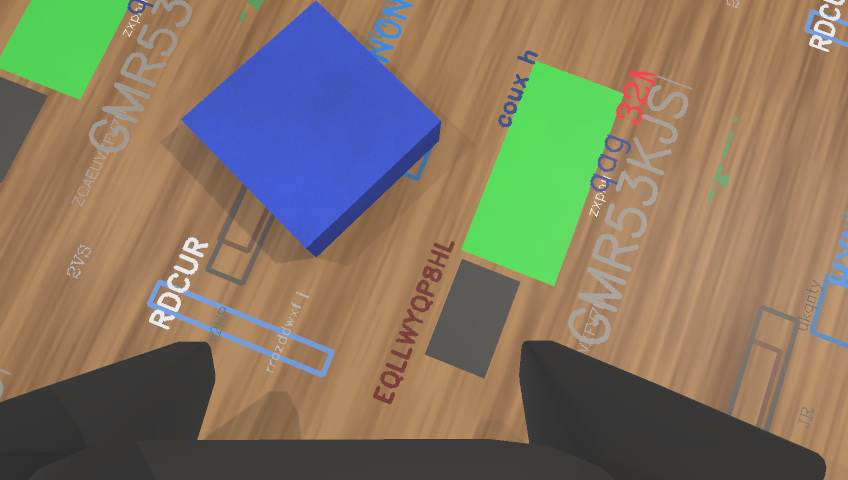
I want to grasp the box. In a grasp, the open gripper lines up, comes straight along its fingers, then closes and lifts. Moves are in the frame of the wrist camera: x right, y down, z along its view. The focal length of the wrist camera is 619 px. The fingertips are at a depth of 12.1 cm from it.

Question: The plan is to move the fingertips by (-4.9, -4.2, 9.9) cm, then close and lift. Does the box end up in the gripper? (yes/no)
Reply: no

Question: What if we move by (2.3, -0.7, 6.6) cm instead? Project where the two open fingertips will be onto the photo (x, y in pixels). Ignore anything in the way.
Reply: (363, 294) and (562, 293)

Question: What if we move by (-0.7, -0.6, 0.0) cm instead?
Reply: (179, 330) and (486, 330)
